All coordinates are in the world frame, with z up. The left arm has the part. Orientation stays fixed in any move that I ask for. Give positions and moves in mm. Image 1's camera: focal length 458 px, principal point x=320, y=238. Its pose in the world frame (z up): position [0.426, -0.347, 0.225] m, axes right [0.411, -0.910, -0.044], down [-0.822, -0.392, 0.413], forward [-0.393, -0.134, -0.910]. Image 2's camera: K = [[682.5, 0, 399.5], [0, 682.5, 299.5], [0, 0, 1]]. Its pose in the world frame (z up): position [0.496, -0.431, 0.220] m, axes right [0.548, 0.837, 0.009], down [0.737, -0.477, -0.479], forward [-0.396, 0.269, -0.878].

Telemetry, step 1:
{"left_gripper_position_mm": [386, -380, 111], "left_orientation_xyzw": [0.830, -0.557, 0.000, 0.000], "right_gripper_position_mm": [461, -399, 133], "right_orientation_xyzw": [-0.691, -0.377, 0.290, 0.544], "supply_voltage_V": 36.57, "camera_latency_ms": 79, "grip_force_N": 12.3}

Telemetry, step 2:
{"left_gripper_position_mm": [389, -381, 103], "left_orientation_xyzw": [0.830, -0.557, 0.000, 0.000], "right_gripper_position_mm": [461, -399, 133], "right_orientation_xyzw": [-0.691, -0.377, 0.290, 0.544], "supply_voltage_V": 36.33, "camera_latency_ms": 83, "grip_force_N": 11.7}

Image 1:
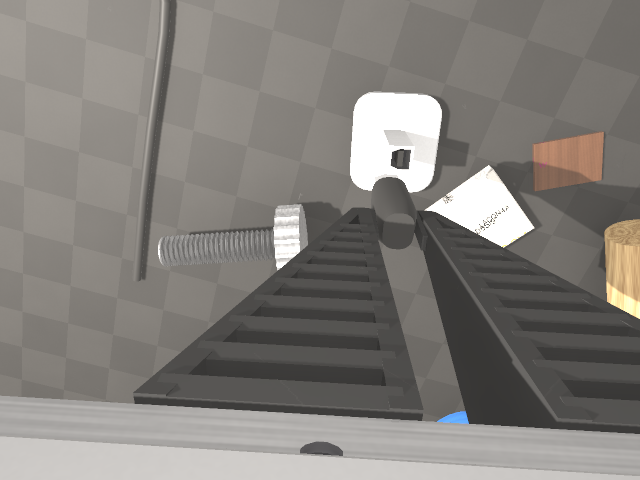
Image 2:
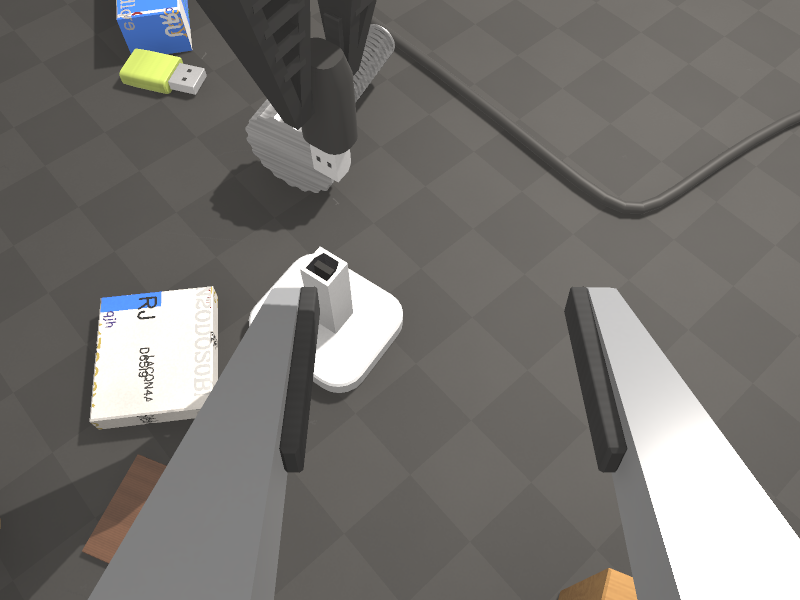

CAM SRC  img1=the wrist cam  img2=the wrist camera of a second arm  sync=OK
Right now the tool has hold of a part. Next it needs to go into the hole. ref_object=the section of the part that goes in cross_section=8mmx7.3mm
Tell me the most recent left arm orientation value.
[0.830, -0.557, 0.000, 0.000]

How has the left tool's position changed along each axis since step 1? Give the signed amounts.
[3, -1, -8]

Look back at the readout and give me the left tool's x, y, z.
[389, -381, 103]
